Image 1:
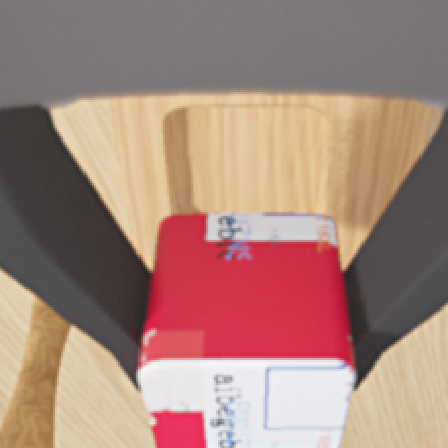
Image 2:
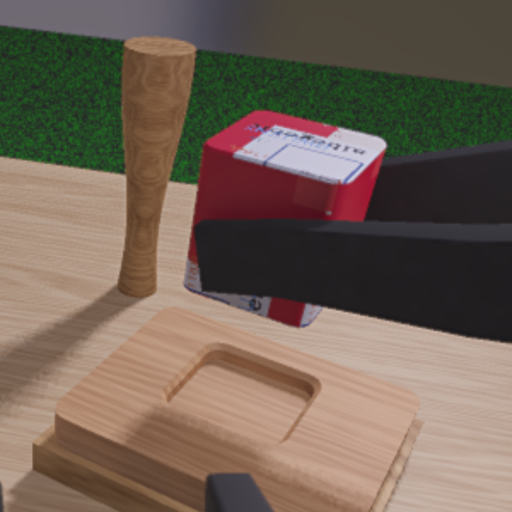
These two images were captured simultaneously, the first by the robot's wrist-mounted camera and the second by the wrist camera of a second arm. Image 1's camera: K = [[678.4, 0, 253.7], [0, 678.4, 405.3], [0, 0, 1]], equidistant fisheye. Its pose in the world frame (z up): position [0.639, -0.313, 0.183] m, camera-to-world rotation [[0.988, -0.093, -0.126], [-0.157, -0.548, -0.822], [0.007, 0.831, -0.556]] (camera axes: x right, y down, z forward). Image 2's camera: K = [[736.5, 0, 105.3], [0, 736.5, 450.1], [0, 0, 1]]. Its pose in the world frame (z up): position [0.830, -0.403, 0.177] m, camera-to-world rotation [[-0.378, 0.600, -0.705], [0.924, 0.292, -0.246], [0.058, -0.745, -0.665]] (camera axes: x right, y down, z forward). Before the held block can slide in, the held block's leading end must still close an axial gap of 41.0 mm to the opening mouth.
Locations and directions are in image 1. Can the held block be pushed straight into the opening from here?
Yes. It's lined up and straight, so slide it straight in.
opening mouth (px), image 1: (247, 172)
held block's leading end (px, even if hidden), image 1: (247, 274)
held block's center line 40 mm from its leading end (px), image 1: (247, 413)
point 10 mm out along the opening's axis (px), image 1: (247, 193)
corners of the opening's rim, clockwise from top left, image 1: (167, 111), (326, 111), (315, 227), (178, 227)
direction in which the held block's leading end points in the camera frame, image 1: [-0.01, -0.83, 0.56]
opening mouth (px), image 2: (242, 389)
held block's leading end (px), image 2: (265, 283)
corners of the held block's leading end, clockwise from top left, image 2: (180, 288), (233, 242), (345, 277), (302, 331)
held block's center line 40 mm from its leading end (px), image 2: (294, 152)
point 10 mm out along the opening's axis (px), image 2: (248, 365)
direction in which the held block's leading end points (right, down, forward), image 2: [-0.06, 0.74, 0.67]
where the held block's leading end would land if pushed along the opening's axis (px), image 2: (241, 388)
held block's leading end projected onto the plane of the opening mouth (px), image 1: (247, 173)
